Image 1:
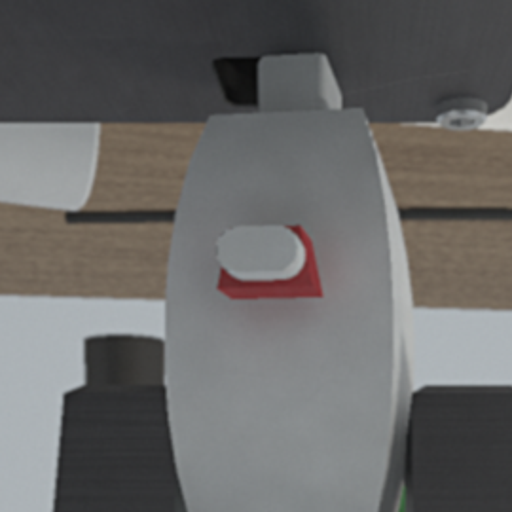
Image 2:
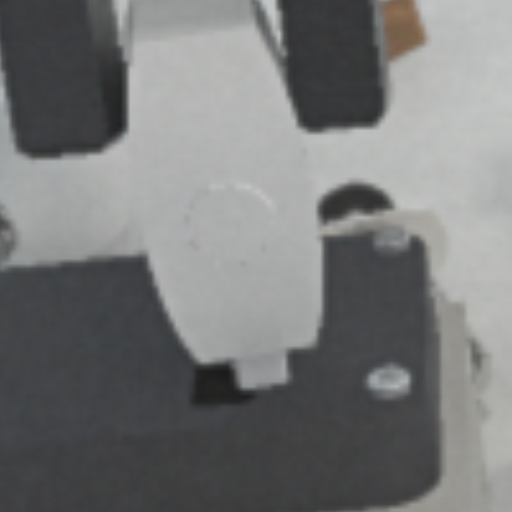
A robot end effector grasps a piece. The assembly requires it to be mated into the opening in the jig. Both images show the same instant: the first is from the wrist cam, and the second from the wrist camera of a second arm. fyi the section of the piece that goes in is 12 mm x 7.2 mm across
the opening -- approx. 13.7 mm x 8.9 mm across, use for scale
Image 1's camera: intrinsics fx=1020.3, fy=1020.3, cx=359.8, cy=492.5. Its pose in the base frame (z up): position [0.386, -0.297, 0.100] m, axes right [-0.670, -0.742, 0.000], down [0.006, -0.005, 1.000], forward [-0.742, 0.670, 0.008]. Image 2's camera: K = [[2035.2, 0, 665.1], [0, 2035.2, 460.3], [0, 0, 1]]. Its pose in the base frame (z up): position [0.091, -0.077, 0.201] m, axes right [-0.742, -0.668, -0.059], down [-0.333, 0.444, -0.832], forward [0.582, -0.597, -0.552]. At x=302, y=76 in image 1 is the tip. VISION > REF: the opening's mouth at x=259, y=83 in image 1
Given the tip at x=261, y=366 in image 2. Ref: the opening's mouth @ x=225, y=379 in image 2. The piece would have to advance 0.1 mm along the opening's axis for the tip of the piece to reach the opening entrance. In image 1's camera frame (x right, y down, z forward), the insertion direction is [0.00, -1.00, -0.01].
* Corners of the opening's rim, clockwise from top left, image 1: x=210, y=57, x=295, y=57, x=302, y=106, x=227, y=106
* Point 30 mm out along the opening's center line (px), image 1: x=259, y=353
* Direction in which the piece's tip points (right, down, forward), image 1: [0.00, -1.00, -0.01]
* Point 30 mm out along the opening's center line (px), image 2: x=185, y=187
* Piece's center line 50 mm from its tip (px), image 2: x=196, y=35
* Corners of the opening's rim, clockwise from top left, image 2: x=198, y=358, x=260, y=351, x=254, y=401, x=190, y=408
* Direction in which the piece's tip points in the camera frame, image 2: [0.06, 0.83, 0.55]
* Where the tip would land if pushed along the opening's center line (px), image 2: x=261, y=367
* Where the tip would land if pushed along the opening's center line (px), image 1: x=302, y=75
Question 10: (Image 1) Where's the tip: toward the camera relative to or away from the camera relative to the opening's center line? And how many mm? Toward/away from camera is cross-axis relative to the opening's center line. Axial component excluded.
Toward, 2.7 mm
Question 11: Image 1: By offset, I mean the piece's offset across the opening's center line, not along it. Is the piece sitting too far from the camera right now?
No
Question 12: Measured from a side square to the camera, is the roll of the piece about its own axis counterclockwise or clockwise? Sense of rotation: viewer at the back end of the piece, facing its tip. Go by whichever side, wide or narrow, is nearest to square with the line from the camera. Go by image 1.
Counterclockwise
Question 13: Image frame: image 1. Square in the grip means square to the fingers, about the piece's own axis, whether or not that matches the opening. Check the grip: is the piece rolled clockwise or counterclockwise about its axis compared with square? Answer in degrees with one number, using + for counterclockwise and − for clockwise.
8
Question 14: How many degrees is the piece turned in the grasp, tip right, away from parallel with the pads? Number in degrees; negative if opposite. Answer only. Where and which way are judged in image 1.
0
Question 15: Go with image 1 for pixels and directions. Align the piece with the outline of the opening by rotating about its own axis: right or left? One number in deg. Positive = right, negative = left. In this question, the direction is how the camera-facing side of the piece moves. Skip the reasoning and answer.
8
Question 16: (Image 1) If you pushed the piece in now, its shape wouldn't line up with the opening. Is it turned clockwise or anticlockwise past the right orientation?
It's turned anticlockwise past it.
